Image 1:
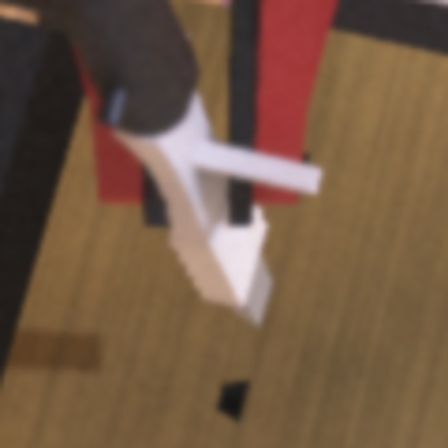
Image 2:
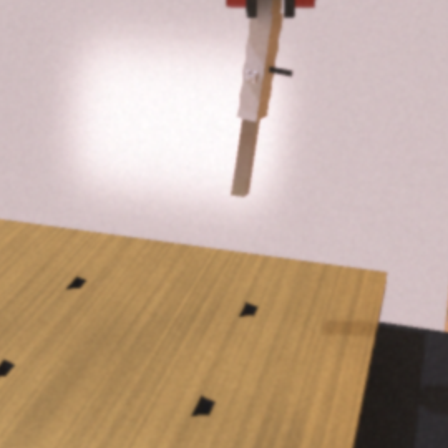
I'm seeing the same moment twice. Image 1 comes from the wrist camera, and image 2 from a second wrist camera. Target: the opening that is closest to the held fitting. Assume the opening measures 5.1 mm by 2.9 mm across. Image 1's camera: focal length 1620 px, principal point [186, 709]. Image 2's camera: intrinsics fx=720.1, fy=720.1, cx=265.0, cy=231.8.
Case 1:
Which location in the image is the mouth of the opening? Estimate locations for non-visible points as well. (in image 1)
[232, 399]
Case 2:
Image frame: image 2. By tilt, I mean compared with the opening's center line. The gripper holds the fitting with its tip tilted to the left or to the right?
The tip is tilted to the left.
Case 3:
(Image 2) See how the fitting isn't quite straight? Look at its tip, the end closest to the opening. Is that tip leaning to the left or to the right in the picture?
Left
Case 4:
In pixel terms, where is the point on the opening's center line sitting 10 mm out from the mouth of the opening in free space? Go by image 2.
[248, 267]
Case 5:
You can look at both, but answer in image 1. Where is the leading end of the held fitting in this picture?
[253, 302]
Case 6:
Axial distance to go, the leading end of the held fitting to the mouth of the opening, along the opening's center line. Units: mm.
25.2 mm
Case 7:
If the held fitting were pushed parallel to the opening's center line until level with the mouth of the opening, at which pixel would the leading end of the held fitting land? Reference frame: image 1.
[244, 402]
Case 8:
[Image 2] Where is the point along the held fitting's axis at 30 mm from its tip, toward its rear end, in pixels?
[266, 20]
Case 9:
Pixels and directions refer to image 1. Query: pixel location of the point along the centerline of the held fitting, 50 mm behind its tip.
[160, 105]
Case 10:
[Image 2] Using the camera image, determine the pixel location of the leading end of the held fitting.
[240, 194]
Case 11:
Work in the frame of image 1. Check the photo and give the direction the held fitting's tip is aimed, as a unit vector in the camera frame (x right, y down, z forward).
[0.16, 0.00, 0.99]
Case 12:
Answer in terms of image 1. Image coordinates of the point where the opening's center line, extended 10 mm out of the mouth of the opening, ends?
[234, 362]
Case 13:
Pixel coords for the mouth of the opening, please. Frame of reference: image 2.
[249, 310]
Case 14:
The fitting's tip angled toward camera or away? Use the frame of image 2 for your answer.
toward
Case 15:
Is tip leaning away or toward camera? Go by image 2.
toward
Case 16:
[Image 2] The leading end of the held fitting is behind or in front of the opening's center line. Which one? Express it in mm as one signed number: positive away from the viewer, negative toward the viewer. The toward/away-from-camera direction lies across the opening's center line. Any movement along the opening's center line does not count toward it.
0.4
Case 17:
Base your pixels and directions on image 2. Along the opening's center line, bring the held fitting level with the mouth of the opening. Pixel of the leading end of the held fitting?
[242, 309]
